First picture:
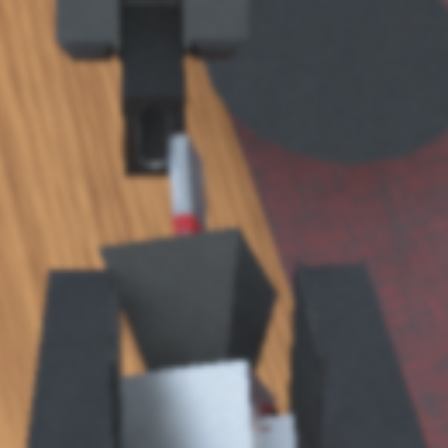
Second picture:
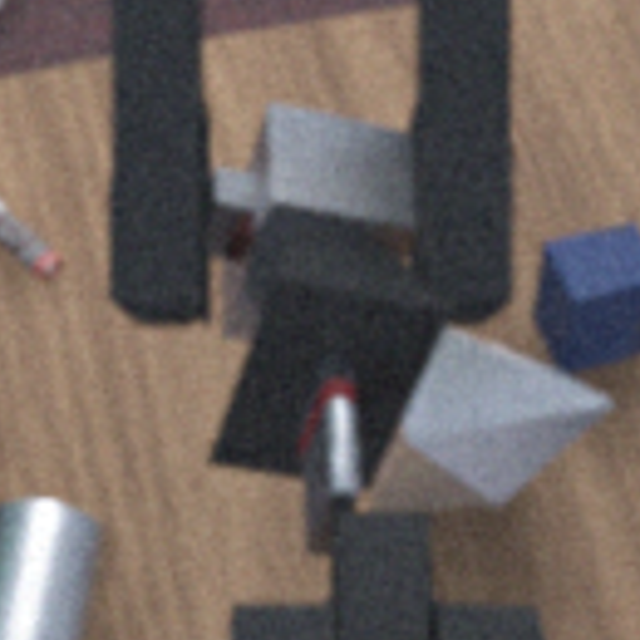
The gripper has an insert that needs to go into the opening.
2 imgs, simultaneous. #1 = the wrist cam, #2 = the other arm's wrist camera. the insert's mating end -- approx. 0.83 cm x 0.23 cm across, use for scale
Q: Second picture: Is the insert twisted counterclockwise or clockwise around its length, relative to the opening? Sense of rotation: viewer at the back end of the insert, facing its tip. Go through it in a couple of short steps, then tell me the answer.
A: Across its tip, its midline runs from [317, 523] to [346, 527]
Matched to the opening, that would run from [317, 525] to [347, 525]
So it's rolled about 16° counterclockwise
Answer: counterclockwise

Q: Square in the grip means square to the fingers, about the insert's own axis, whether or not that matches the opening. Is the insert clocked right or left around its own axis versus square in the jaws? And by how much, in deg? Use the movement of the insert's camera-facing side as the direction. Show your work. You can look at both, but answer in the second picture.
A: Across its tip, its midline runs from [317, 523] to [346, 527]
Square in the fingers, that would run from [317, 525] to [347, 525]
So it's rolled about 16° right
Answer: 16° right

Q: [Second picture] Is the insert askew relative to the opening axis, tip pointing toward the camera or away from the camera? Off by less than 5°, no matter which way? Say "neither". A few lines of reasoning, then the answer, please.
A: Tip at [332, 525]
30 mm back along its center line: [317, 257]
If it were straight, that would be at [328, 189]
The difference has a component of 55.4 px away from the camera
At about 6.41 px/mm, that's 55.4 / 6.41 = 8.6 mm
Its back end leans asin(8.6 / 30) = 17° that way, so its tip points toward the camera
Answer: toward

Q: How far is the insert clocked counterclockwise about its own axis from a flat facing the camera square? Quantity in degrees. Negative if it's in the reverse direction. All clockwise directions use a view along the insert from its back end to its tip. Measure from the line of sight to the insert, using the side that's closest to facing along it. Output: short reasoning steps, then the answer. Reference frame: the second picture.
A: Across its tip, its midline runs from [317, 523] to [346, 527]
Square to the camera, that would run from [317, 526] to [347, 524]
So it's rolled about 18° counterclockwise
Answer: 18

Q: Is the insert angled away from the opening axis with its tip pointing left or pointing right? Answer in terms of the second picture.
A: right

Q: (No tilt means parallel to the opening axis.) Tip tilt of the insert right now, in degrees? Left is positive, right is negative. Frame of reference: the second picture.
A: -2°
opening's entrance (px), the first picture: [154, 138]
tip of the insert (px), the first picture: [185, 150]
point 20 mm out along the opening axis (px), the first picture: [158, 286]
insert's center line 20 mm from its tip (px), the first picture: [197, 326]
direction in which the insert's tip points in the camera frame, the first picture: [-0.04, -0.95, 0.31]
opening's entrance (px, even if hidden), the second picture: [377, 546]
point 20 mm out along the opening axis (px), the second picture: [373, 312]
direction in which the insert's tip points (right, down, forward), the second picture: [0.03, 0.82, -0.57]
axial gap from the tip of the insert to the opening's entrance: 1.8 mm
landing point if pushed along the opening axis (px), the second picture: [332, 547]
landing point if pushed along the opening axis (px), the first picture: [185, 138]

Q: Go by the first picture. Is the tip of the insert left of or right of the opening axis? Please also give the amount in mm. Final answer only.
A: 3.4 mm right

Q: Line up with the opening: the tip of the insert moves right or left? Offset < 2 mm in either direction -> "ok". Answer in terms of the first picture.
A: left
